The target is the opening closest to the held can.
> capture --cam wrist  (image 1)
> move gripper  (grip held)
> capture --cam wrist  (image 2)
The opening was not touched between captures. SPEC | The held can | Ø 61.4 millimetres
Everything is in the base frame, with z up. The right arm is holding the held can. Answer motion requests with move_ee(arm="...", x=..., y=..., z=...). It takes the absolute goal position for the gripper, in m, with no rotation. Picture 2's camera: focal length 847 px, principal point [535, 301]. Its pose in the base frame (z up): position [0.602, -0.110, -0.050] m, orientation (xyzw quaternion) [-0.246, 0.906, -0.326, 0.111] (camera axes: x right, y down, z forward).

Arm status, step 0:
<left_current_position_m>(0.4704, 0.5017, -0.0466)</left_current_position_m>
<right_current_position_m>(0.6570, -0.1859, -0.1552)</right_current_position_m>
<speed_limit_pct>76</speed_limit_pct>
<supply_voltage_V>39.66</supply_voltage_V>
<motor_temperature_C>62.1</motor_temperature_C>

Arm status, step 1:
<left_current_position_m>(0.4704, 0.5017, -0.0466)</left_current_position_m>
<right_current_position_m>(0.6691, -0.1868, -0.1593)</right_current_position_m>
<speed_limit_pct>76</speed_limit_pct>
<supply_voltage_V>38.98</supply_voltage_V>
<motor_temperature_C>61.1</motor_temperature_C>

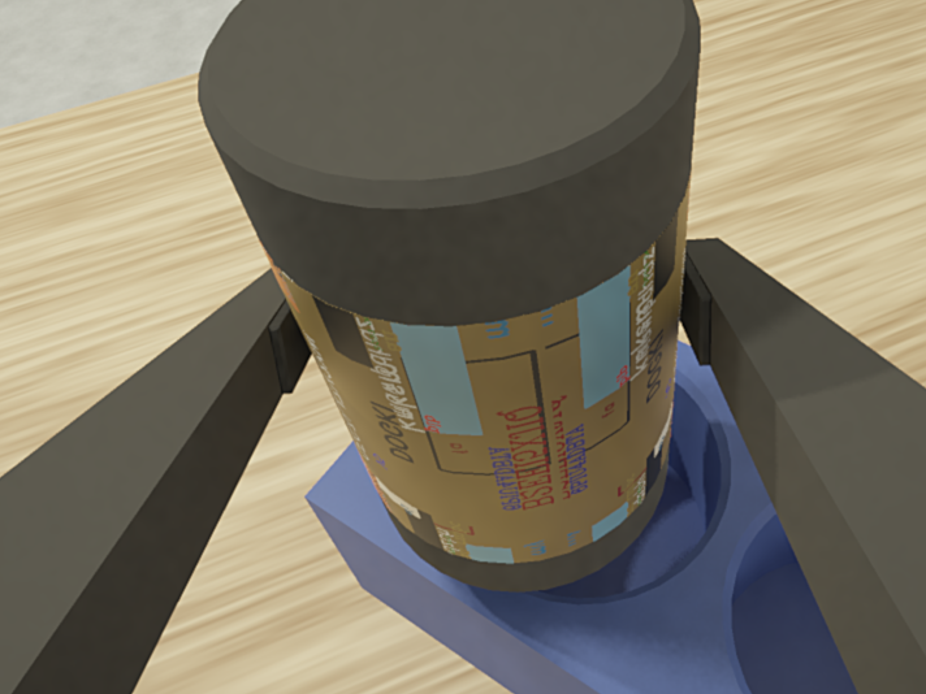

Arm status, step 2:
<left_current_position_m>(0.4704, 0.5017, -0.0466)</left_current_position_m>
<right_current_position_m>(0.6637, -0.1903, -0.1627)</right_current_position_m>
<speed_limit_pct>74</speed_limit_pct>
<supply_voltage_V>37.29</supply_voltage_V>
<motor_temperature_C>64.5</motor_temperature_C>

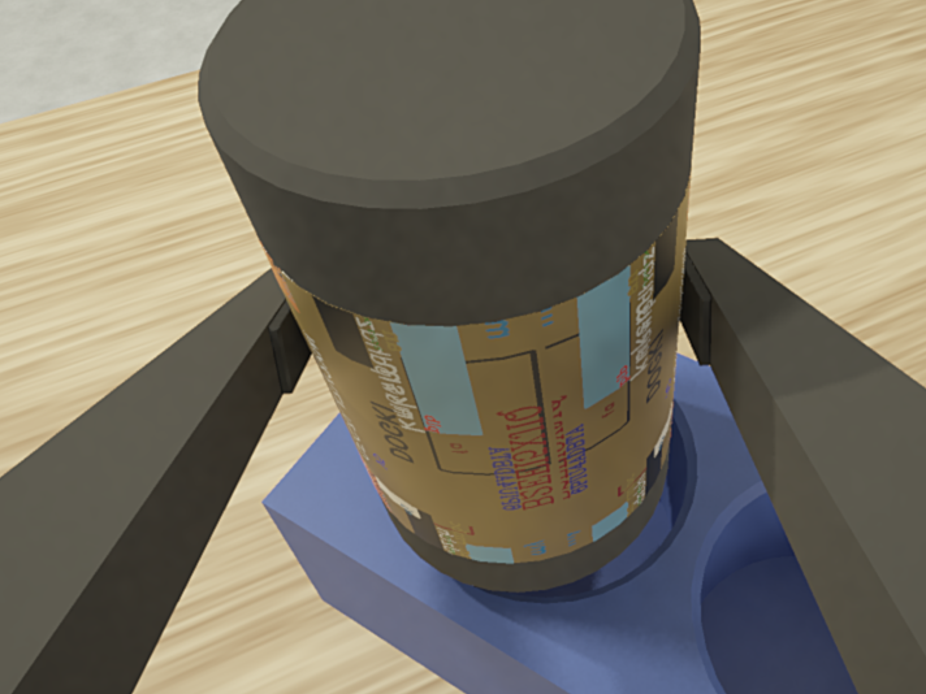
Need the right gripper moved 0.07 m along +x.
move_ee(arm="right", x=0.7337, y=-0.1903, z=-0.1627)

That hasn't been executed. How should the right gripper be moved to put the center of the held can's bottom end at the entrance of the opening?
move_ee(arm="right", x=0.6616, y=-0.1962, z=-0.1700)
